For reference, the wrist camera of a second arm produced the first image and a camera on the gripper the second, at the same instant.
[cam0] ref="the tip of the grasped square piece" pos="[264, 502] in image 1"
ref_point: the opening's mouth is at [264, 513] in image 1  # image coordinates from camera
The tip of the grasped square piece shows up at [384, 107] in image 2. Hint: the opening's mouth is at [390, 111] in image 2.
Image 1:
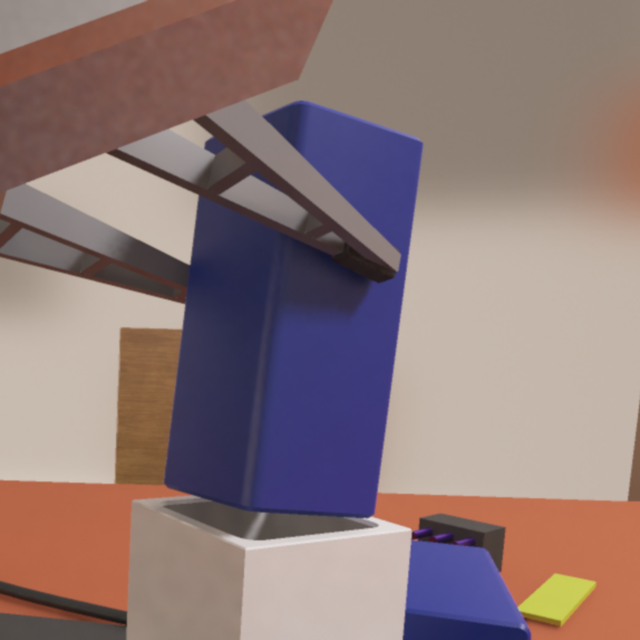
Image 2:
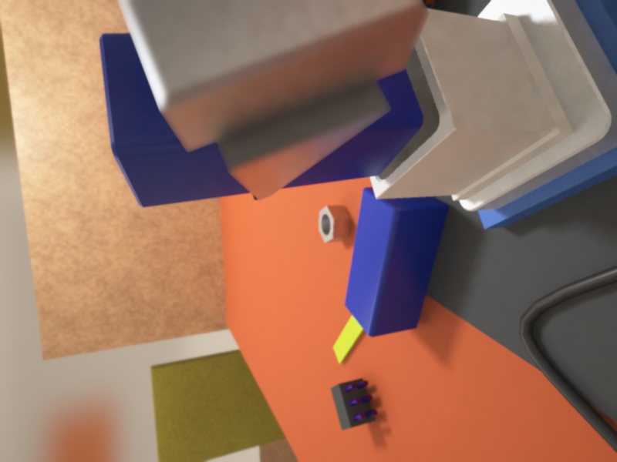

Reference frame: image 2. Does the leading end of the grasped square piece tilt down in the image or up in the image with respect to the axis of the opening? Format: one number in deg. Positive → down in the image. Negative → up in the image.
-6
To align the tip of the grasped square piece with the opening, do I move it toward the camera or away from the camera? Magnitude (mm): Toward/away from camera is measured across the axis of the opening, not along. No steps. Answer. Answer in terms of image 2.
0 mm
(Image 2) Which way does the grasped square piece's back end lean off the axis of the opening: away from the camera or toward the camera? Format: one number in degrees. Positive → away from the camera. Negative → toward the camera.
4
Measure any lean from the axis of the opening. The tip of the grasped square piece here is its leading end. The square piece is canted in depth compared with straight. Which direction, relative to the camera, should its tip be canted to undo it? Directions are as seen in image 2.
Away from the camera
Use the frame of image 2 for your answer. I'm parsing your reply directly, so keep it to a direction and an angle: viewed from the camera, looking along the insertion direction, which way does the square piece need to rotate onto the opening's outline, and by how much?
counterclockwise 2°
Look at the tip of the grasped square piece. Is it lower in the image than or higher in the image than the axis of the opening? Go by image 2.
Higher
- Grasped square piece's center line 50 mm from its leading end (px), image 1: [288, 310]
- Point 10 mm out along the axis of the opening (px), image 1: [266, 476]
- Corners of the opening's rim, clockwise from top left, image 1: [156, 502], [275, 492], [382, 525], [249, 540]
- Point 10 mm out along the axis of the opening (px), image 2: [368, 110]
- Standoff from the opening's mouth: 3 mm
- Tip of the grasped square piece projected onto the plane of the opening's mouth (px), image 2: [391, 108]
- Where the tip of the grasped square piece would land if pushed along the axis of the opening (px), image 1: [263, 514]
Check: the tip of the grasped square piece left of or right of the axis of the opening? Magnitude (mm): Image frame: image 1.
0 mm
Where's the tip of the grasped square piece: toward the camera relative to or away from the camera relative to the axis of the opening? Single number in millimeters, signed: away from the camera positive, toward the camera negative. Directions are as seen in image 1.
-1
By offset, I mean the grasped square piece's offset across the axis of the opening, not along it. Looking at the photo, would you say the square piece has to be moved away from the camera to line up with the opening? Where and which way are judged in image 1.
Yes
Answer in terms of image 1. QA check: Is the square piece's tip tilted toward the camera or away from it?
The tip is tilted 6° toward the camera.
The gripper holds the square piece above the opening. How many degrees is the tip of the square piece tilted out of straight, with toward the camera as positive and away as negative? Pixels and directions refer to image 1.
+6°
